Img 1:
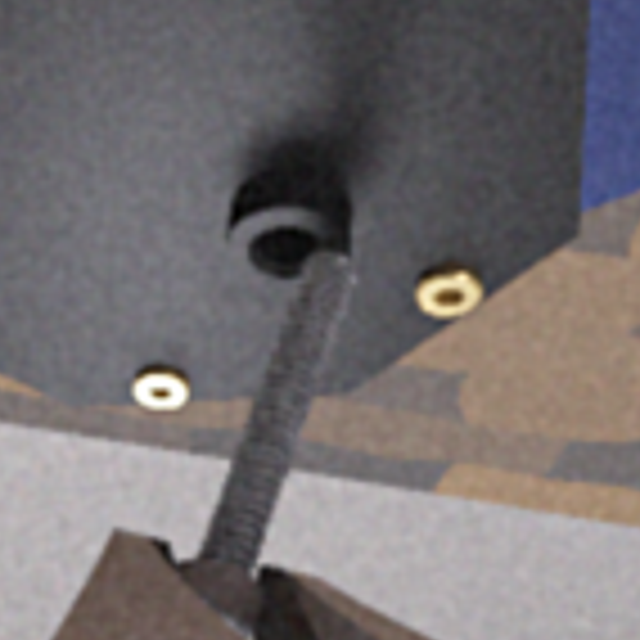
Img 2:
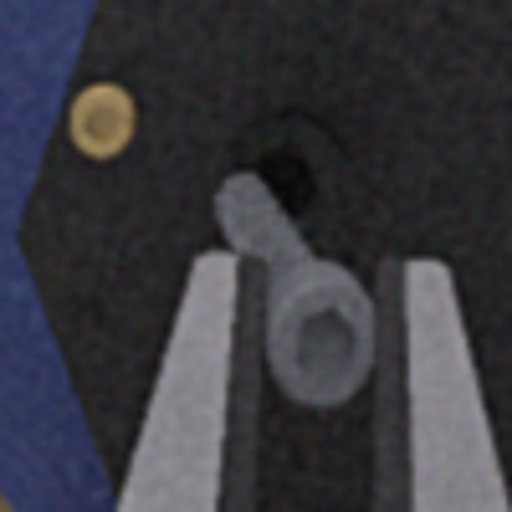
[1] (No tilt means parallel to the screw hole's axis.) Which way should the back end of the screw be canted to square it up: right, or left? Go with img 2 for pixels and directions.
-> It should be canted left.
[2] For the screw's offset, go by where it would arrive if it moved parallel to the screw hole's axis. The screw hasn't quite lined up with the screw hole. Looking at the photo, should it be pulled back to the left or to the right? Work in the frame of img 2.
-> It should be pulled back to the right.
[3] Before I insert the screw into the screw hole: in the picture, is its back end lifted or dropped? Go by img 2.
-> Lifted
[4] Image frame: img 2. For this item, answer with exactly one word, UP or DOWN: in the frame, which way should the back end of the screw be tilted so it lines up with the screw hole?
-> DOWN
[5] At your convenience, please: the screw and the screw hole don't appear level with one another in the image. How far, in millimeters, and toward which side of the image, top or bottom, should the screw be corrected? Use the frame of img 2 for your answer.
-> Toward the top, 1 mm
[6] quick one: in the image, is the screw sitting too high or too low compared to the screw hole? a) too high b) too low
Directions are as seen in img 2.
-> b
